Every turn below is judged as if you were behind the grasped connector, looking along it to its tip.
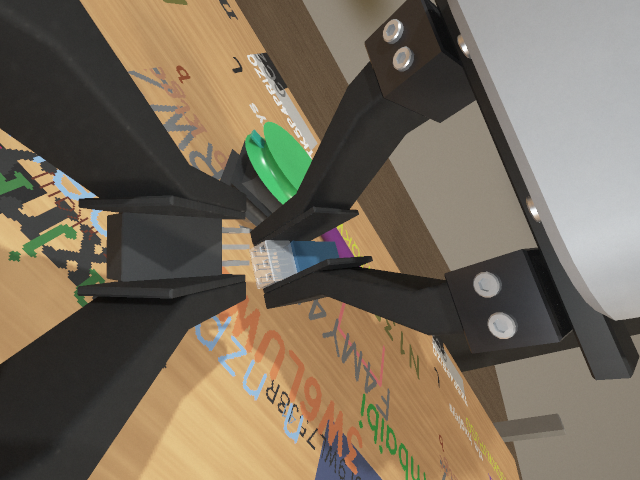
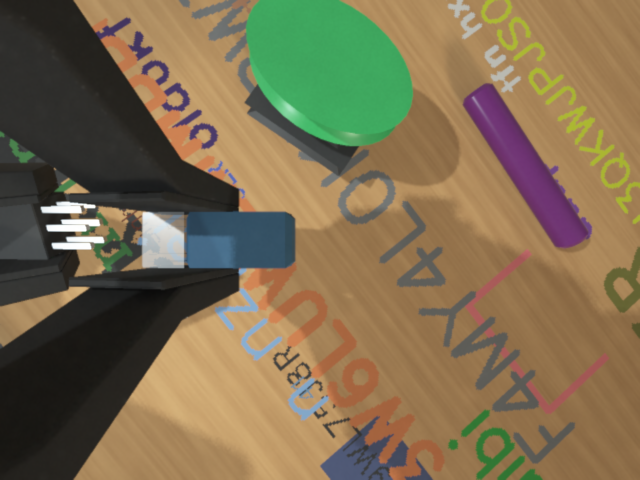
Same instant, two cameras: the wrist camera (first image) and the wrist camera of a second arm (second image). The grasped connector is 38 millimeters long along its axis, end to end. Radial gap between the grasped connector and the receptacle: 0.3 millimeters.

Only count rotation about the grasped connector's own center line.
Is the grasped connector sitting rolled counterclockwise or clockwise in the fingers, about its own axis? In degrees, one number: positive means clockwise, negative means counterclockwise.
0
